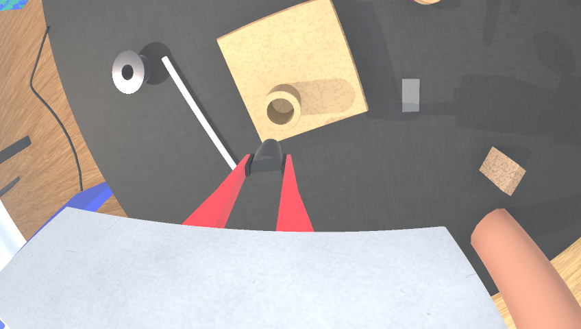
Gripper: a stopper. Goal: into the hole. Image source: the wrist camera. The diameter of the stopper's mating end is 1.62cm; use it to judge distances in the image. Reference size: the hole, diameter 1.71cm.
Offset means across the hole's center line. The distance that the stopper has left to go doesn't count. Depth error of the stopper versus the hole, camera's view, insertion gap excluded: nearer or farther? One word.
farther
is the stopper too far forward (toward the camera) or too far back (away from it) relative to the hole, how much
too far back, 24.1 mm
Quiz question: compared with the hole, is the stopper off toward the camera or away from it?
Away from it
